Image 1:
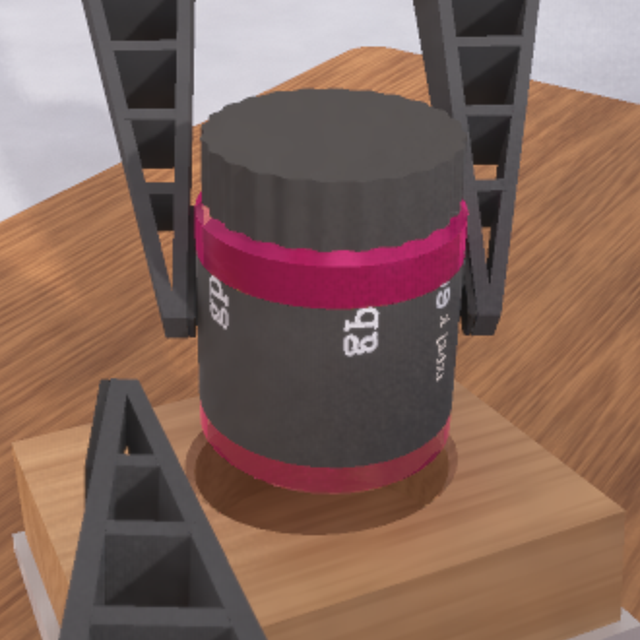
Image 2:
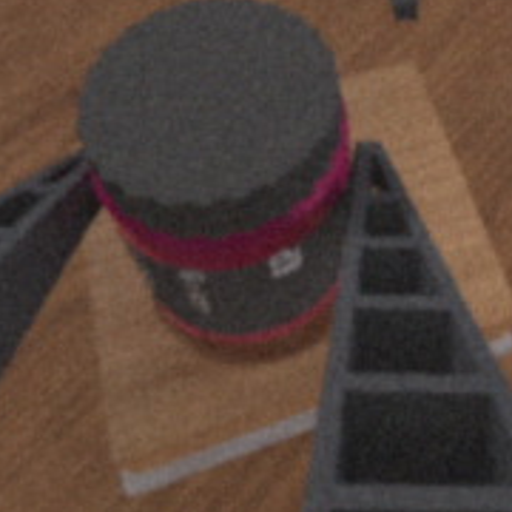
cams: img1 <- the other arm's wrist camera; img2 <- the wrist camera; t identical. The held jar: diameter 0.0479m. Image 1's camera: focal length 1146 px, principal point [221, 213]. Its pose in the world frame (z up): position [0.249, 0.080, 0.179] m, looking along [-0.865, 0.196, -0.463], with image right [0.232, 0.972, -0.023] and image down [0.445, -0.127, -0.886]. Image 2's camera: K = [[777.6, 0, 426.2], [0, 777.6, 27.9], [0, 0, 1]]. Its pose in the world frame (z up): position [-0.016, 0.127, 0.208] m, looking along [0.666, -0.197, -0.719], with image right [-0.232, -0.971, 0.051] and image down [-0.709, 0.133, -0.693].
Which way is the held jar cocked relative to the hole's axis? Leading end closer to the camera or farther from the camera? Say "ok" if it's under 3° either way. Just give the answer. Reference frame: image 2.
Closer
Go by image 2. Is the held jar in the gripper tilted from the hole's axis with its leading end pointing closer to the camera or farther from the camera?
Closer
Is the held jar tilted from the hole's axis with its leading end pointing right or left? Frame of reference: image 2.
Right
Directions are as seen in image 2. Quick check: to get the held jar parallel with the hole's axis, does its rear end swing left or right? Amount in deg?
Right, 2°
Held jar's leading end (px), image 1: [323, 421]
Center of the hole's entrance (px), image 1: [319, 454]
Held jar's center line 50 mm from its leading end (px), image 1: [330, 184]
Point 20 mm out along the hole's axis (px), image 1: [314, 362]
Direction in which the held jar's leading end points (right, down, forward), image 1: [0.01, 0.91, 0.42]
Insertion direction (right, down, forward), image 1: [0.08, 0.94, 0.33]
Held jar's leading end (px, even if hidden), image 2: [253, 242]
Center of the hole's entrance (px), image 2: [260, 250]
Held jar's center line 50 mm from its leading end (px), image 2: [219, 121]
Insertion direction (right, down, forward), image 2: [-0.11, 0.58, 0.81]
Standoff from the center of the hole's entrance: 6.8 mm
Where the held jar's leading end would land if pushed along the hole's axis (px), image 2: [255, 252]
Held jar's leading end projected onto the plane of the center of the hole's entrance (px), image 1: [325, 452]
